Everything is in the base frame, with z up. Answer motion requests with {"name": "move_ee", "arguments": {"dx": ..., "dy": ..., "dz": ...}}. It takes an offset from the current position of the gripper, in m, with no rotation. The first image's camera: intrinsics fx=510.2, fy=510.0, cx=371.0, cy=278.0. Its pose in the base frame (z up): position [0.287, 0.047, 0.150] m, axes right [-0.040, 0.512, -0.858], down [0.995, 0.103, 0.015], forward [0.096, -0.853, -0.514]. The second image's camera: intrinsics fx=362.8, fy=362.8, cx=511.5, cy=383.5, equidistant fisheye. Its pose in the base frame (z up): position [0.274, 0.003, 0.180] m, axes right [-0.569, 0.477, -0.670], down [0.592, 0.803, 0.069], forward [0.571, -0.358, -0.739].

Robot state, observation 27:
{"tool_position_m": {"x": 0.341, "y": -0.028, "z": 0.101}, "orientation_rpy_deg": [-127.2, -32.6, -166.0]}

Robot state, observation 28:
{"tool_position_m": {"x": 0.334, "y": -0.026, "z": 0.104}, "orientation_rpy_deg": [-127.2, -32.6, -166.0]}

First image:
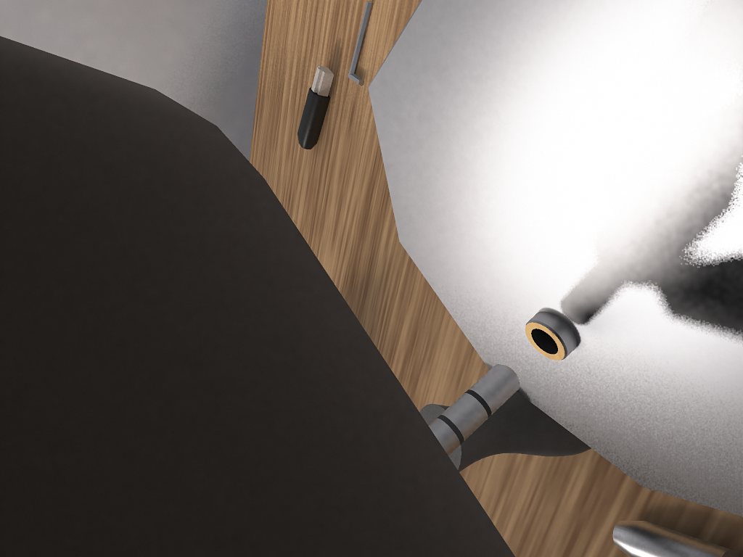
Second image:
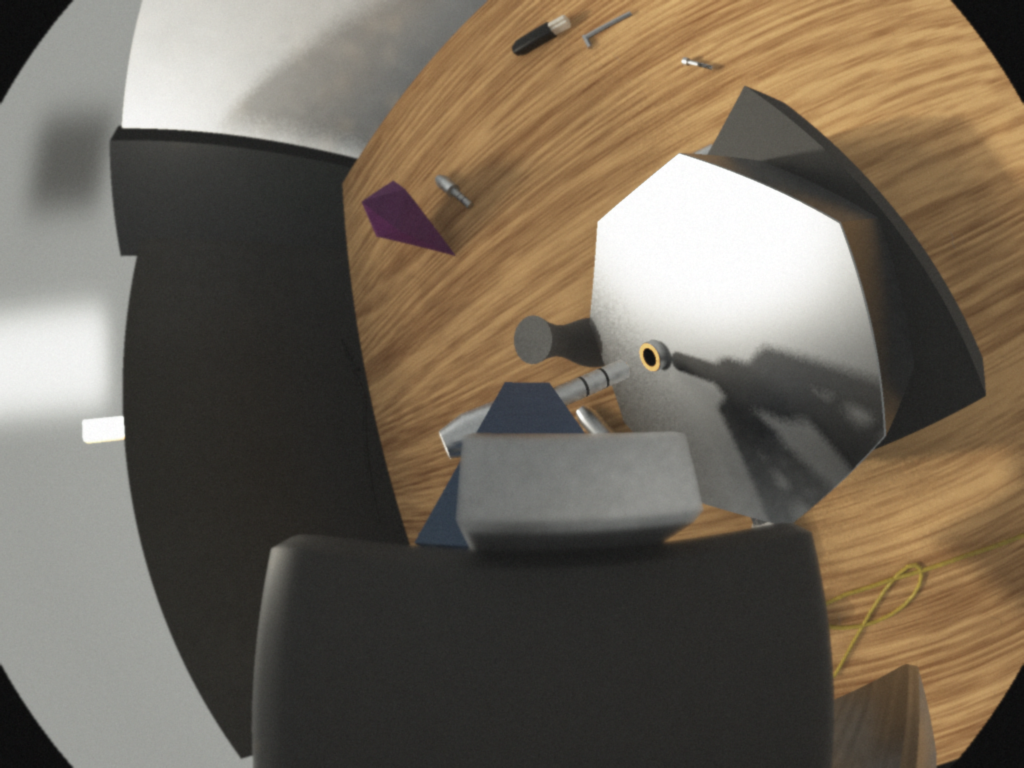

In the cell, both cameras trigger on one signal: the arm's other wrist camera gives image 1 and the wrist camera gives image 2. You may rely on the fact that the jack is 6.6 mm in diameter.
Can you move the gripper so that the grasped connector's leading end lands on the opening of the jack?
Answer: {"name": "move_ee", "arguments": {"dx": -0.006, "dy": 0.000, "dz": -0.009}}
